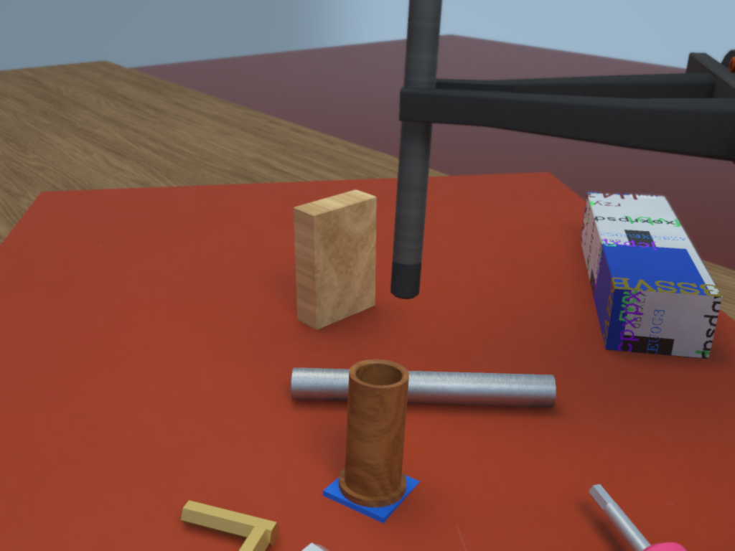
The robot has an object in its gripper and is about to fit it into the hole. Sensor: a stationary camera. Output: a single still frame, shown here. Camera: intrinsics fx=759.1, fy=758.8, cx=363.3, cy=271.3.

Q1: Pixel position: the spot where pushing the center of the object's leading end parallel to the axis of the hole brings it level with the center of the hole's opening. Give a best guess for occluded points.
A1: x=398, y=375
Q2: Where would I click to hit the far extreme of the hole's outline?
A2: x=380, y=362
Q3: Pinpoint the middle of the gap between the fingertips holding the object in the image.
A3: x=403, y=98
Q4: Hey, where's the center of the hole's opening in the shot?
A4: x=379, y=373
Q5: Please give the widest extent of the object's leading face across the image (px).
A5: 23 px
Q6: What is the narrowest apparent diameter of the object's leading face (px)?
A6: 8 px
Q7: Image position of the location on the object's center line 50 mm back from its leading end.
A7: x=415, y=146
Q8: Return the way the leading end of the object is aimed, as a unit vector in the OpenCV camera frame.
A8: [-0.05, 0.94, 0.34]
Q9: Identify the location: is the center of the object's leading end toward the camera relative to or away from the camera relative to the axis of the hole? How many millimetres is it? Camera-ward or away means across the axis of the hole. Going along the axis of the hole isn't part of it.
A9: toward, 0.7 mm
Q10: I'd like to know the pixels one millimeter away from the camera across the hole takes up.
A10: 1.4
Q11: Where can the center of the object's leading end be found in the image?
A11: x=404, y=294
